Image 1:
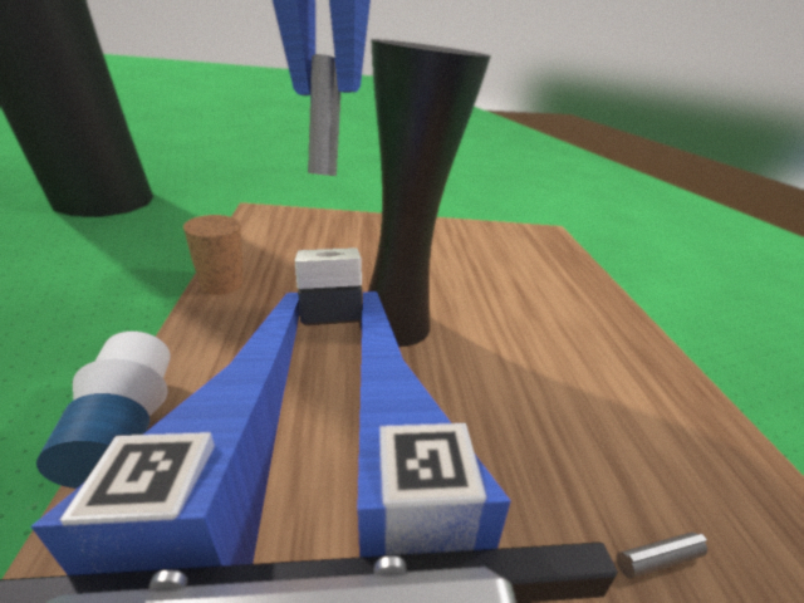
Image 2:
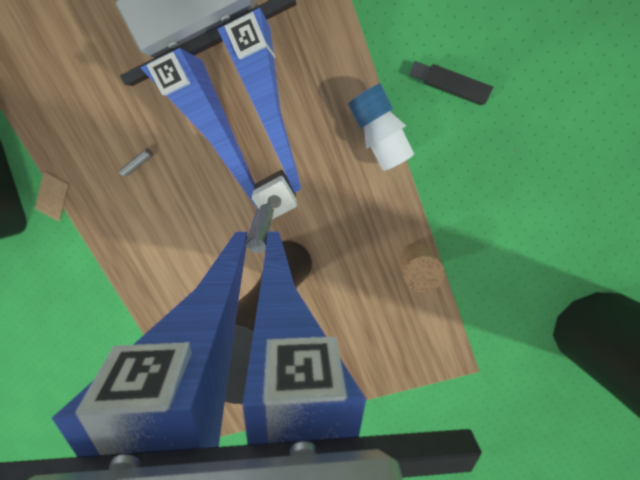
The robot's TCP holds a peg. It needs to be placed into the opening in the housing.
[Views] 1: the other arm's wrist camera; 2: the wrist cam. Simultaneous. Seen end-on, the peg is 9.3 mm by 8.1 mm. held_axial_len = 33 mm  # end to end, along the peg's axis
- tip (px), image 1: [320, 174]
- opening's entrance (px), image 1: [328, 254]
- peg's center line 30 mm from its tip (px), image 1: [324, 71]
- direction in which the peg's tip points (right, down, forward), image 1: [-0.10, 0.96, 0.27]
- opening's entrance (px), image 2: [274, 201]
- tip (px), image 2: [266, 210]
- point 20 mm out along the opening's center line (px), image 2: [273, 215]
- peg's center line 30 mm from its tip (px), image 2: [258, 241]
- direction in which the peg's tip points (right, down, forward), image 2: [0.00, -0.57, 0.82]
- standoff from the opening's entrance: 28 mm
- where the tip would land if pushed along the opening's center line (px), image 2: [268, 190]
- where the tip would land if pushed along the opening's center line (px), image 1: [326, 259]

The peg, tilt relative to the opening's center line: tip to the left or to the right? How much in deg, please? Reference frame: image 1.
left, 6 deg

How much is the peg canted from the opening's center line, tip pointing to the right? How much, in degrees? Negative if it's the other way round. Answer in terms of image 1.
-6

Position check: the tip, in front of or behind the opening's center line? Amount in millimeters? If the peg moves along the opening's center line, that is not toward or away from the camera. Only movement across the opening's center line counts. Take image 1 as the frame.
in front, 8 mm

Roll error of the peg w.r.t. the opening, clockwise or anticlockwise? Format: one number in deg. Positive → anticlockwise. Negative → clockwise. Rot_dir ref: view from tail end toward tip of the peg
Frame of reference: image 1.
-30

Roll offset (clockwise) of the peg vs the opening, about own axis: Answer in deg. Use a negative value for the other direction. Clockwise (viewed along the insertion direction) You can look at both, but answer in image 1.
30

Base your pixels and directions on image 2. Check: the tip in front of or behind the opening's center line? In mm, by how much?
in front, 7 mm
